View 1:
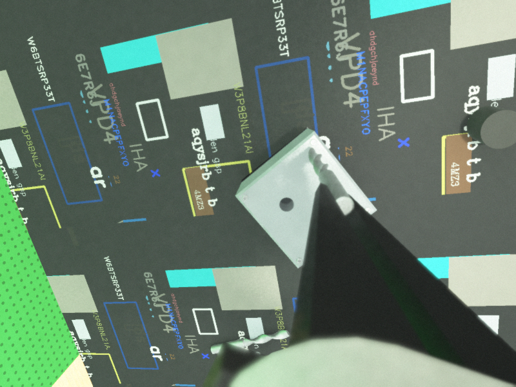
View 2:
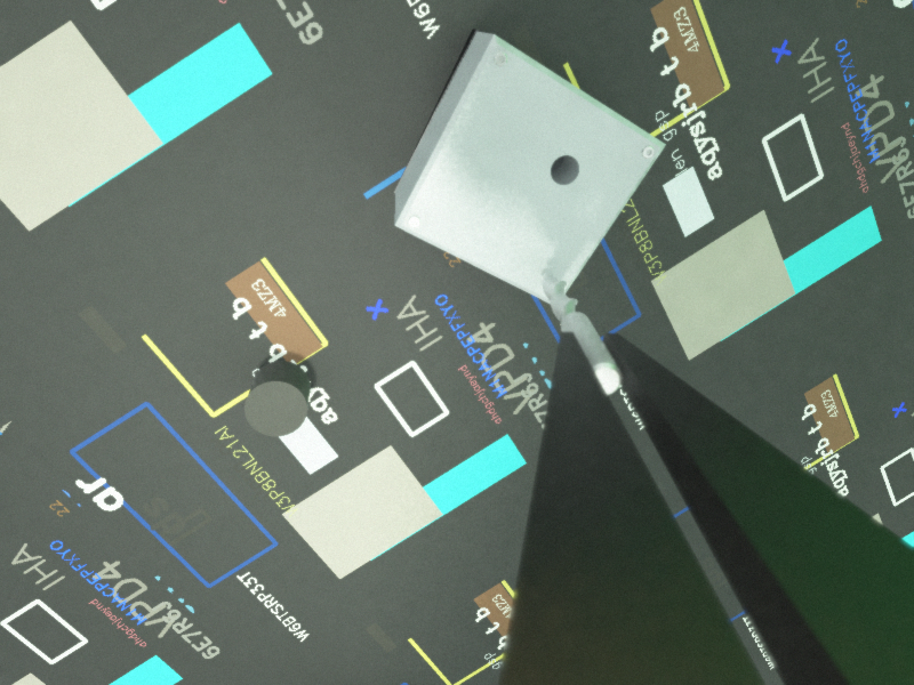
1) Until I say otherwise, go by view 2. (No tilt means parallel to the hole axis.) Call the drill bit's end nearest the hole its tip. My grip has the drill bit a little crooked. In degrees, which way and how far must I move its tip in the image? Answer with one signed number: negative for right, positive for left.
5°

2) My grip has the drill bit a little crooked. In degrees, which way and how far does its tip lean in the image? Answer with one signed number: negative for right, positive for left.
-5°

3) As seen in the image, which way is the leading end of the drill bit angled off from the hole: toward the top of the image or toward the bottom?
bottom

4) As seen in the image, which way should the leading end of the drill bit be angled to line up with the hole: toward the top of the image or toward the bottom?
top

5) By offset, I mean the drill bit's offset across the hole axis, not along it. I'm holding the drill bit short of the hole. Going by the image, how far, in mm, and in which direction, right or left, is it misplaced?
2.7 mm, left

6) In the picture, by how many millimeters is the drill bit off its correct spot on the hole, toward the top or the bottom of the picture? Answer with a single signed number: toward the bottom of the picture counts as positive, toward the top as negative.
+42.4 mm

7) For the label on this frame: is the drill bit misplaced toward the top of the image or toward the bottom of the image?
Bottom
